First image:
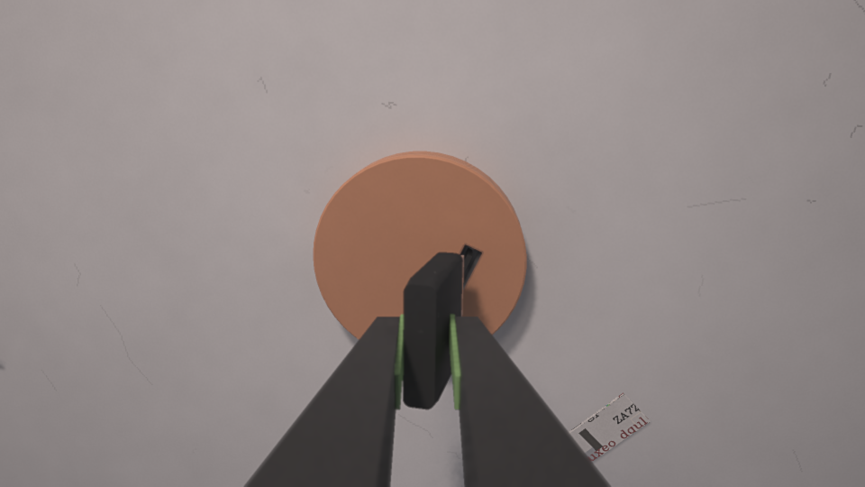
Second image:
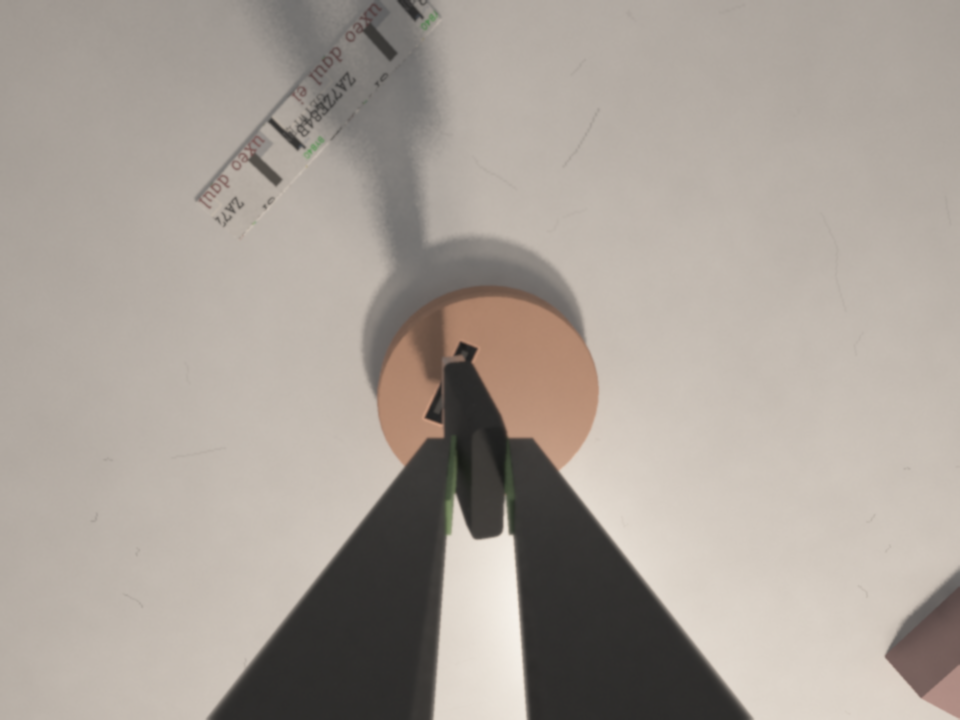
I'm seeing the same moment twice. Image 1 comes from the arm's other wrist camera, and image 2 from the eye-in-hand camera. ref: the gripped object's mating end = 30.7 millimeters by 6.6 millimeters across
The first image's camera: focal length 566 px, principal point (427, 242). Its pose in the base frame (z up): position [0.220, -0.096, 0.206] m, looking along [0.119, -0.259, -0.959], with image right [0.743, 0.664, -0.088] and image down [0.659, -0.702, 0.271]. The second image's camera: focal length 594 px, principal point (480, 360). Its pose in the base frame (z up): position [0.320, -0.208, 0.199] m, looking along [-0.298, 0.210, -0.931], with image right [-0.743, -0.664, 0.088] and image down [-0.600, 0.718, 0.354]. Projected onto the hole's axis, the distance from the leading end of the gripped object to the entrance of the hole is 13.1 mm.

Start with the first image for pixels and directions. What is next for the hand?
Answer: Swing the gripped object's back end 9 degrees to the right and 4 degrees away from the viewer, pivoting on its leading end. Twist it 25 degrees clockwise, as seen from its back end. Then guide it straight in.
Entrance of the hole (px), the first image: (454, 285)
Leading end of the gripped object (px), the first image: (453, 298)
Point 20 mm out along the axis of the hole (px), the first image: (452, 306)
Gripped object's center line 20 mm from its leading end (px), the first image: (440, 317)
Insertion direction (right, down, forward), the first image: [0.09, -0.27, 0.96]
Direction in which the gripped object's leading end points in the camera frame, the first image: [0.24, -0.19, 0.95]
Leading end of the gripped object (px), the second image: (452, 399)
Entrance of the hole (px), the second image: (450, 383)
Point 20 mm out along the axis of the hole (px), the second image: (453, 409)
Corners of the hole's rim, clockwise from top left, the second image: (460, 340), (478, 348), (441, 425), (423, 418)
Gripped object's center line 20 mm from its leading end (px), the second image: (466, 432)
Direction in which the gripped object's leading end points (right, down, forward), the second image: [-0.24, -0.42, 0.88]
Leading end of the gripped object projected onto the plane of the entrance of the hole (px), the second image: (450, 383)
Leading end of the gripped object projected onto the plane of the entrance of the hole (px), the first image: (455, 285)
